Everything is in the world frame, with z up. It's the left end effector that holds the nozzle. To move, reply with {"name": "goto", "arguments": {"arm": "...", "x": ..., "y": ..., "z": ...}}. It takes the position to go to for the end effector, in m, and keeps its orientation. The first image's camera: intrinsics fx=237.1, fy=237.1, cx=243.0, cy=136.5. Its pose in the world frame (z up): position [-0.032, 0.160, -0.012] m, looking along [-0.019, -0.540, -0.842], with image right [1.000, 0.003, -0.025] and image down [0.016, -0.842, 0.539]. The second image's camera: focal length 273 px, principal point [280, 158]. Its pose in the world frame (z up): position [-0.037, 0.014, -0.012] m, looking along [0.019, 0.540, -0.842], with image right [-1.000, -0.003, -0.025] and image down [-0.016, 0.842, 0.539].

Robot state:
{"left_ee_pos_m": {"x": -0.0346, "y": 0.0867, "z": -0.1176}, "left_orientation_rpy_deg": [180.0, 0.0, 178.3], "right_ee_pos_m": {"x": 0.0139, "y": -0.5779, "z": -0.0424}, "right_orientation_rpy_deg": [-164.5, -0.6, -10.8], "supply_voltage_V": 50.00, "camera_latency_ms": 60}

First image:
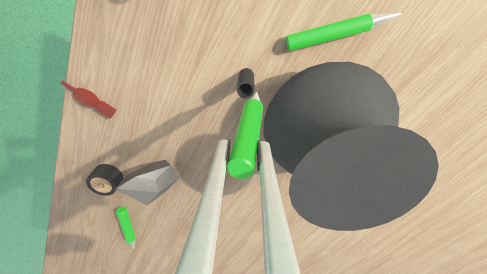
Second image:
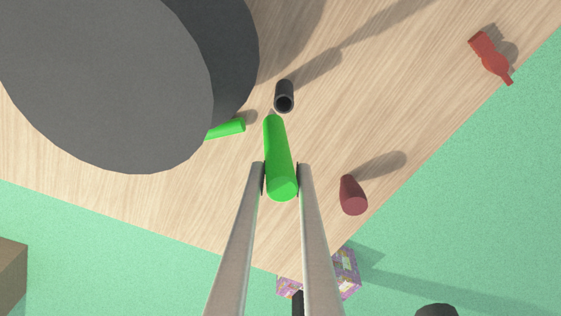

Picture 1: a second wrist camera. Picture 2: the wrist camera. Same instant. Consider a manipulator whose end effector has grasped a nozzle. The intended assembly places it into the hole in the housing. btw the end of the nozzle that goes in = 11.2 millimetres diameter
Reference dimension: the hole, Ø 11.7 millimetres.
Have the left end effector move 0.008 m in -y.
{"name": "goto", "arguments": {"arm": "left", "x": -0.0346, "y": 0.0787, "z": -0.1176}}
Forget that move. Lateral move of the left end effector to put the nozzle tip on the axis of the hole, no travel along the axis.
{"name": "goto", "arguments": {"arm": "left", "x": -0.0431, "y": 0.0859, "z": -0.1176}}
